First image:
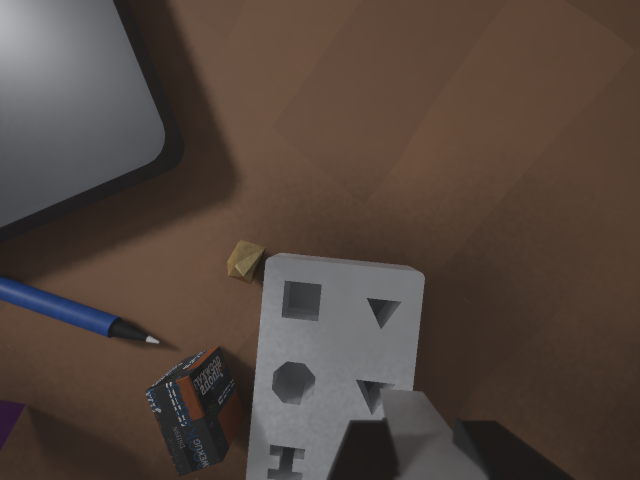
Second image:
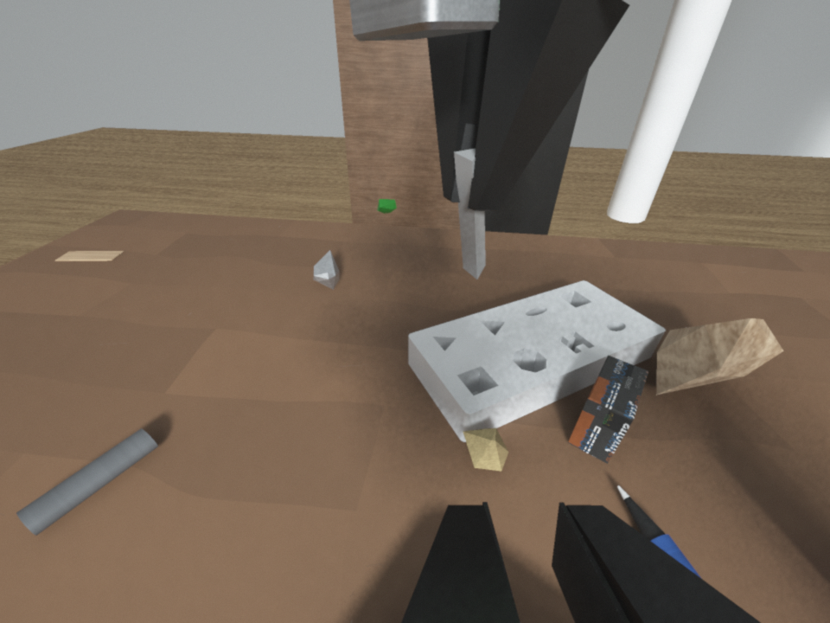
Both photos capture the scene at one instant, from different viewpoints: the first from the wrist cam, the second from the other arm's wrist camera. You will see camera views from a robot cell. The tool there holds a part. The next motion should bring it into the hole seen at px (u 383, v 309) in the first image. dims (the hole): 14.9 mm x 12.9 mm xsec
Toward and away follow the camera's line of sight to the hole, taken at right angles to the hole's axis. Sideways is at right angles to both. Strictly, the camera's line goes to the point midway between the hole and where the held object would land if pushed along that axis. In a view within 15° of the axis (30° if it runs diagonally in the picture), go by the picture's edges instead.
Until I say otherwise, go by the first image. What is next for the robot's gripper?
Tilt the part's tail end 15° away from the camera, pivoting on its tip. Roll it 5° clockwise, as seen from its tail end. Move the part 7.2 mm right and 15.6 mm toward the camera. Then push it straight in.
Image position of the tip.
[401, 403]
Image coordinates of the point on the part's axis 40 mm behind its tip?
[422, 456]
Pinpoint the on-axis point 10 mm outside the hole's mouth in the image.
[386, 315]
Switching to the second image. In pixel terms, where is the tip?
[475, 270]
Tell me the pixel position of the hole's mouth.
[444, 341]
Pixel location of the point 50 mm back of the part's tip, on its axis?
[471, 189]
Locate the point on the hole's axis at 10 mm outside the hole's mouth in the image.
[445, 328]
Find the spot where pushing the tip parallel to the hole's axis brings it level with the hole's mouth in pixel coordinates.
[467, 332]
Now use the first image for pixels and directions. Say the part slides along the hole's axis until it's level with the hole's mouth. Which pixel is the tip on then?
[381, 349]
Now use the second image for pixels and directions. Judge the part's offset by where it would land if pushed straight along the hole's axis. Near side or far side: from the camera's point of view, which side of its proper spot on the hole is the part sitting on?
Far side
